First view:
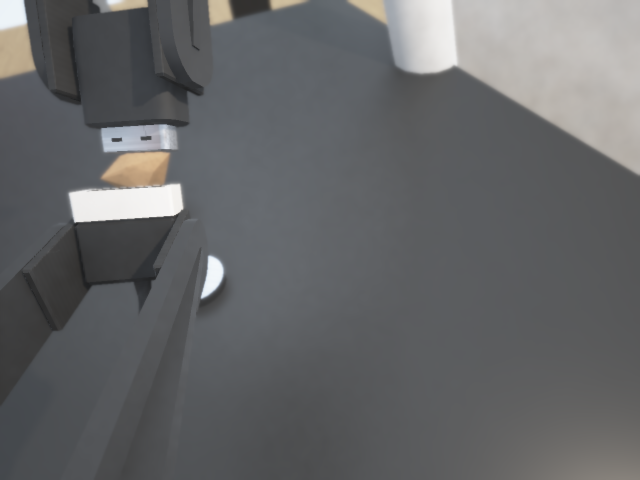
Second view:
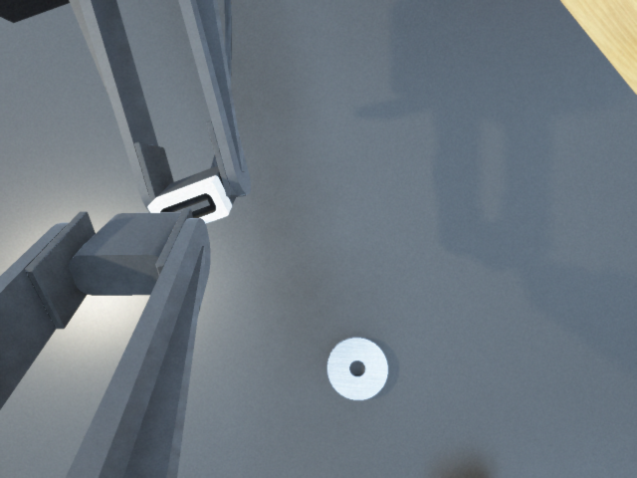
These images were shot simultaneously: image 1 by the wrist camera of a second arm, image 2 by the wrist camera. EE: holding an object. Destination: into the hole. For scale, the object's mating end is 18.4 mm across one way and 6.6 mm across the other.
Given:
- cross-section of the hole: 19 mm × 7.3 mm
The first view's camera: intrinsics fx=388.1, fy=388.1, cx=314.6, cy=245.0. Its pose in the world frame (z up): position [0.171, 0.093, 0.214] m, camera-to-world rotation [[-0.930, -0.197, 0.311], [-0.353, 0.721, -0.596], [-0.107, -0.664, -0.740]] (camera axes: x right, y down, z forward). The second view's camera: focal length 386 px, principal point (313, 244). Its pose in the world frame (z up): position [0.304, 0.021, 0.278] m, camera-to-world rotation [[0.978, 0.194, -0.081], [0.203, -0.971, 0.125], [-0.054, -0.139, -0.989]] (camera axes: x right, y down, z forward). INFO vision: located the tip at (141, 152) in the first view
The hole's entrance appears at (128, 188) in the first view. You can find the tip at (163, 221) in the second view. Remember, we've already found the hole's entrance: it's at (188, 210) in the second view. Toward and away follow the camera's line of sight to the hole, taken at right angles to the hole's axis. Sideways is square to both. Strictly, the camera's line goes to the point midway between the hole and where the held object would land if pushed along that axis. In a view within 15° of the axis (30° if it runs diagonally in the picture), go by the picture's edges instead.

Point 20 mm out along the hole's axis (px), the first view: (115, 107)
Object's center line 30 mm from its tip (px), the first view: (126, 22)
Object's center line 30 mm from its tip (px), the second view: (121, 275)
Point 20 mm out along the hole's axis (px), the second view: (169, 237)
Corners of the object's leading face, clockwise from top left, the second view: (131, 212), (190, 211), (193, 230), (136, 231)
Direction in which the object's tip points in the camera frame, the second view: [0.00, -0.49, 0.87]
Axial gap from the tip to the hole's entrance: 8.9 mm
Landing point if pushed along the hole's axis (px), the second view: (171, 210)
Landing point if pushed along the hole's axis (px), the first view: (146, 187)
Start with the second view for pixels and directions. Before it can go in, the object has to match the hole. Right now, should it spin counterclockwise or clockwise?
counterclockwise
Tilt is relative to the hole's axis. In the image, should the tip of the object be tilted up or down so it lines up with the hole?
down
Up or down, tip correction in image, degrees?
Down 1.9°
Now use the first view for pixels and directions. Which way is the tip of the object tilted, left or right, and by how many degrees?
Left, 1.8 degrees
